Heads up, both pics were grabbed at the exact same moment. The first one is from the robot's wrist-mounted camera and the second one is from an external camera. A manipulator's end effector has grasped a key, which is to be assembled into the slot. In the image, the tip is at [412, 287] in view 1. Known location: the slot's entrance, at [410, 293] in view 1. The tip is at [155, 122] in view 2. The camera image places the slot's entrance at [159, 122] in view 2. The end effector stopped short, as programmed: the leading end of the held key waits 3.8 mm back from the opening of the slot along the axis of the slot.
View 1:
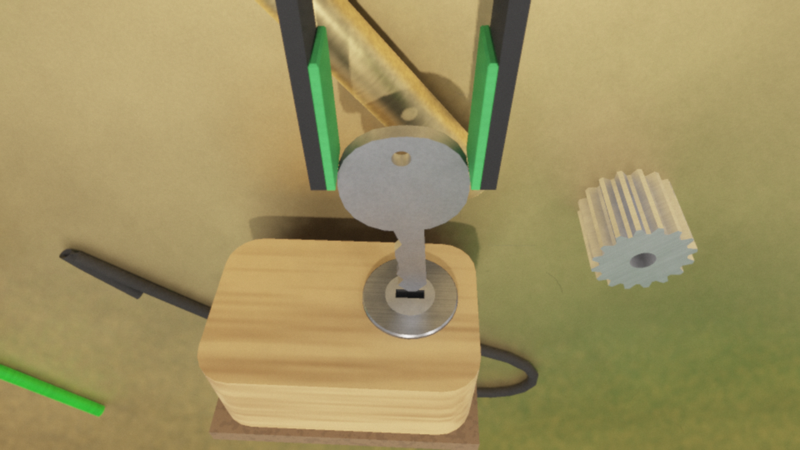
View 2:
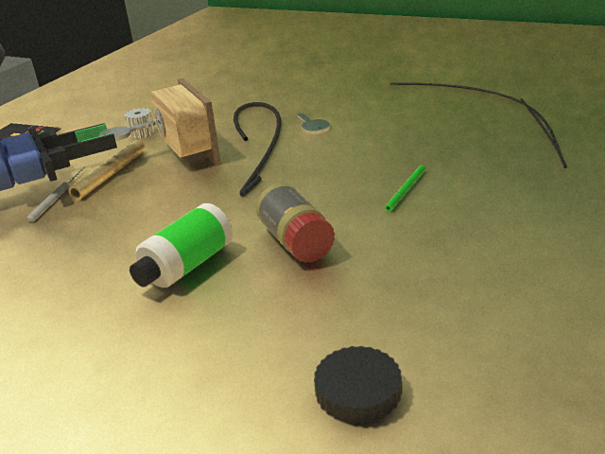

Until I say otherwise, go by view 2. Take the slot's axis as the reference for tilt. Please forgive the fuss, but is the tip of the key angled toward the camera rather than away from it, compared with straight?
No
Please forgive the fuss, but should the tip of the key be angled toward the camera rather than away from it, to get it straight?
Yes
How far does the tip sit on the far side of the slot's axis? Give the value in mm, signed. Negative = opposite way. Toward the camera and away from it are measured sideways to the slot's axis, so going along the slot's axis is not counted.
+0.4
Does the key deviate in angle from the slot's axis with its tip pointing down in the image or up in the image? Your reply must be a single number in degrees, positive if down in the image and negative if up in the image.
-1
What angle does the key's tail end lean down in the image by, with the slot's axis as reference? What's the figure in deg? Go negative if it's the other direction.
+1
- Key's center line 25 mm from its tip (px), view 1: [407, 225]
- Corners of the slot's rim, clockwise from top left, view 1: [395, 289], [424, 290], [424, 298], [395, 297]
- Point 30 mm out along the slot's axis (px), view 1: [411, 220]
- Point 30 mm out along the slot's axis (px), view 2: [128, 130]
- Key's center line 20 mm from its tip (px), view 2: [134, 128]
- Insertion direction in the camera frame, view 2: [0.88, -0.30, 0.36]
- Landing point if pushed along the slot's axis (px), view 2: [159, 121]
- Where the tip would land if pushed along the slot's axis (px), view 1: [412, 295]
